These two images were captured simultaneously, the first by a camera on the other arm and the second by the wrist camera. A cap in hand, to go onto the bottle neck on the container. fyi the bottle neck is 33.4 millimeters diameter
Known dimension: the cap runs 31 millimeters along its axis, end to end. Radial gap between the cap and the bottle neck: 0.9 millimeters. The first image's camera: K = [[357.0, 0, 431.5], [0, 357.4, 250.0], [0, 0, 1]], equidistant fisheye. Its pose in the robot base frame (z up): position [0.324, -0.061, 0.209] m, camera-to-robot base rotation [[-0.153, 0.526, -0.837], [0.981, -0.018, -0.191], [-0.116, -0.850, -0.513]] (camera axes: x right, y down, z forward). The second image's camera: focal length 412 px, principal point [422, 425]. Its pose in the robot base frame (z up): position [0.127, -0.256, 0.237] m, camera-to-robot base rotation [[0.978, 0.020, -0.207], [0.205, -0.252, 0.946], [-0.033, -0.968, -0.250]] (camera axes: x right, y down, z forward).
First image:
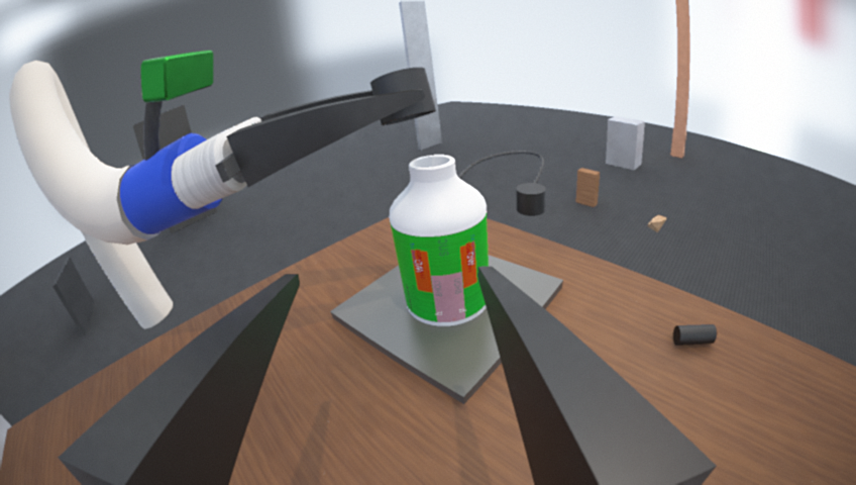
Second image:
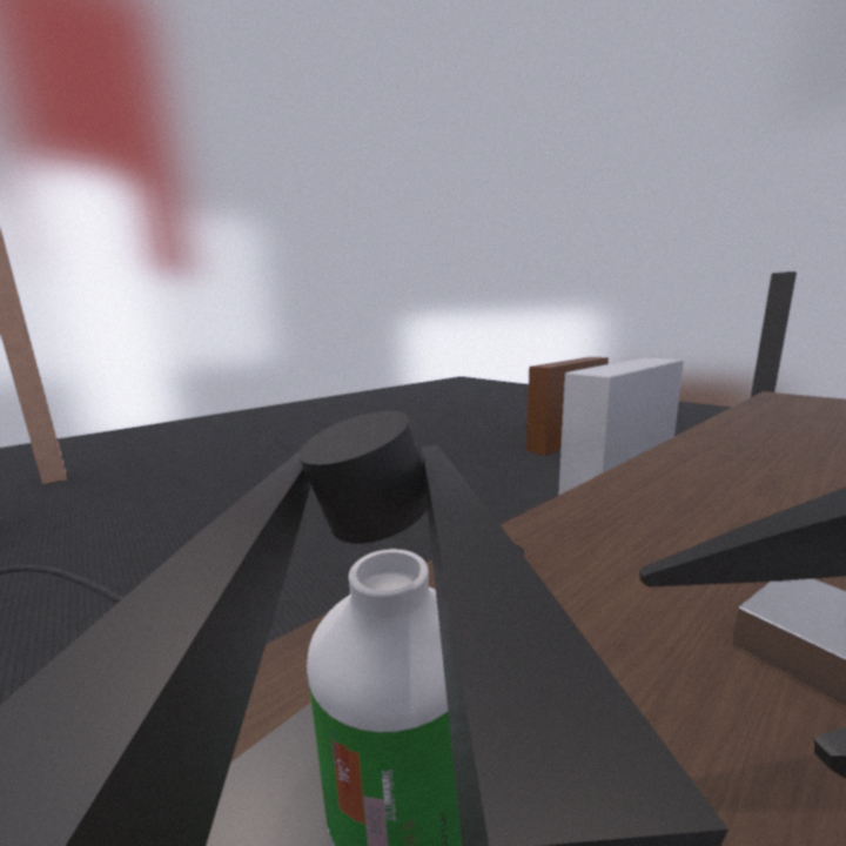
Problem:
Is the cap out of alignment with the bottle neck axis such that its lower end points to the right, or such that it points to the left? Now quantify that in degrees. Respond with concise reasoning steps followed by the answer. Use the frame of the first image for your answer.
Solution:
Lower end at [408, 118]
30 mm back along its center line: [398, 78]
If it were straight, that would be at [403, 76]
The difference has a component of 5.4 px to the left
At about 1.46 px/mm, that's 5.4 / 1.46 = 3.7 mm
Its top leans asin(3.7 / 30) = 7° that way, so its lower end points to the right
So: right, 7°
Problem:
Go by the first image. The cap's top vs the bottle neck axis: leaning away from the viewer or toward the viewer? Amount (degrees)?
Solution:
away, 14°
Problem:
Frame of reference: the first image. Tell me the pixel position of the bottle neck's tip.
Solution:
[431, 161]
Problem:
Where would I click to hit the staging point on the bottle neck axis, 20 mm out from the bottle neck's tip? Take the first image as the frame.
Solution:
[428, 135]
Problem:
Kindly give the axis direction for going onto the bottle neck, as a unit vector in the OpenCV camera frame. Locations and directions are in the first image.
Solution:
[0.12, 0.85, 0.51]
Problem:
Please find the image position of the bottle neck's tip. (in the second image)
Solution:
[388, 569]
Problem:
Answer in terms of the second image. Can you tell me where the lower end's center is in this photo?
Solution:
[381, 508]
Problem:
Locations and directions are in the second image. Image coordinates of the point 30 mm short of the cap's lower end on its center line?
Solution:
[355, 438]
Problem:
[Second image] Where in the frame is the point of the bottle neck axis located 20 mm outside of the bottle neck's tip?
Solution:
[386, 527]
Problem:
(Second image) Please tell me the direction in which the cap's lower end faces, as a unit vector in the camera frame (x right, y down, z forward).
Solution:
[0.27, 0.89, 0.36]
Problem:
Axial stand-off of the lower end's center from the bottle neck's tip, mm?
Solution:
34.0 mm
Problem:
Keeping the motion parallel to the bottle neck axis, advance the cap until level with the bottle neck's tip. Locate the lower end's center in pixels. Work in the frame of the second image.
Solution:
[386, 587]
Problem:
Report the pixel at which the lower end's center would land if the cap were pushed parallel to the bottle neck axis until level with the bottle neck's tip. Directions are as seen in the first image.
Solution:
[415, 163]
